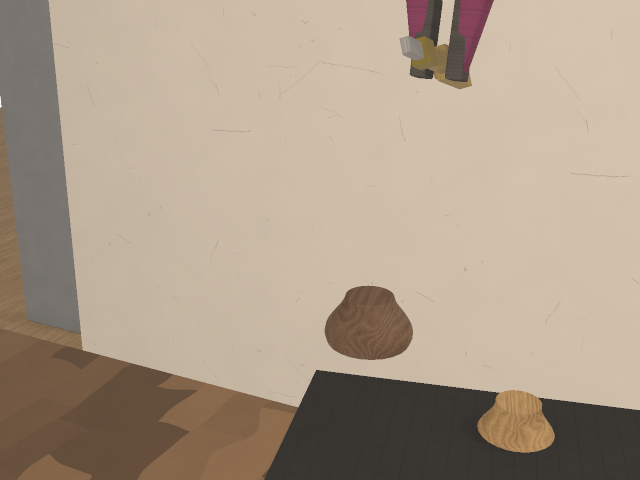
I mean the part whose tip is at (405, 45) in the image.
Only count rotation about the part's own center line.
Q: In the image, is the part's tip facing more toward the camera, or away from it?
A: Toward
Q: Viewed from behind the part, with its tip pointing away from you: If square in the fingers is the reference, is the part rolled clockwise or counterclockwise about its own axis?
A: Clockwise
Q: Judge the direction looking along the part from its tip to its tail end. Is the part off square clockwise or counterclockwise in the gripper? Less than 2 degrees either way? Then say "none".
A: Counterclockwise
